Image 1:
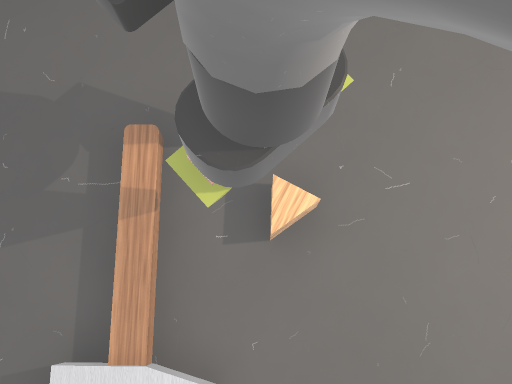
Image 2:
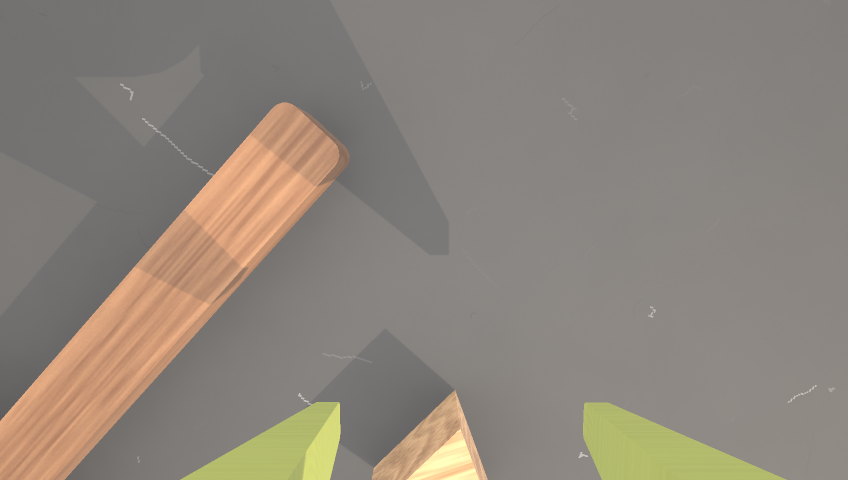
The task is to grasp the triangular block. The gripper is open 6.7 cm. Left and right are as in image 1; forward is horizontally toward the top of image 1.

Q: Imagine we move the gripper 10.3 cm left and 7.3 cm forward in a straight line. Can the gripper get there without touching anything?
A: Yes.
